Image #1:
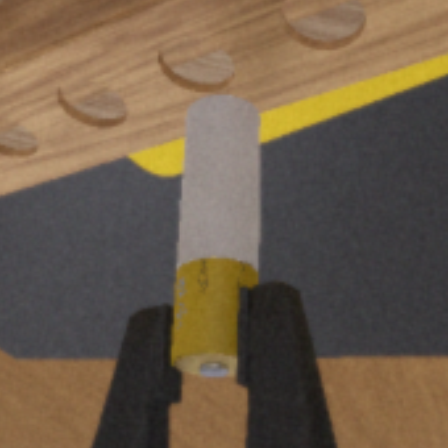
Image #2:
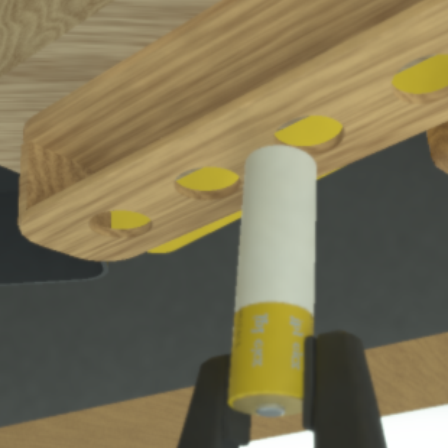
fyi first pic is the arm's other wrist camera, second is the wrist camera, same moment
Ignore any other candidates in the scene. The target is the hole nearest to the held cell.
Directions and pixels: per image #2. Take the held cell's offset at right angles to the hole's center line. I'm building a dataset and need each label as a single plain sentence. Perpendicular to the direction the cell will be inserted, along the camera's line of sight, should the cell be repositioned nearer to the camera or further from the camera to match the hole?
It should be repositioned further from the camera.
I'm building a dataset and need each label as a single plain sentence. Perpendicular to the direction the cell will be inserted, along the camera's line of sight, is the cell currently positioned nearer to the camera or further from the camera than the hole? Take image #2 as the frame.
It is positioned nearer to the camera.
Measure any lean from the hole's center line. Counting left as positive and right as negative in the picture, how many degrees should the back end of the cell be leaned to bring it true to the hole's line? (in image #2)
-7°
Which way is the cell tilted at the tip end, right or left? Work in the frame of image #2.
Right
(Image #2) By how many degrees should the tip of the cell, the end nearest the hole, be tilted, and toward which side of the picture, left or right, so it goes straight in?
7° to the left
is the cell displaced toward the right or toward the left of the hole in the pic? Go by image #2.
toward the left
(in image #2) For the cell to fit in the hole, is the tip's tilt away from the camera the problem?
Yes
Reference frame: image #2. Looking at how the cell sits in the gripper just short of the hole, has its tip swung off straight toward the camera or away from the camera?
Its tip has swung 5° away from the camera.
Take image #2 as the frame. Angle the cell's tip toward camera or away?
toward
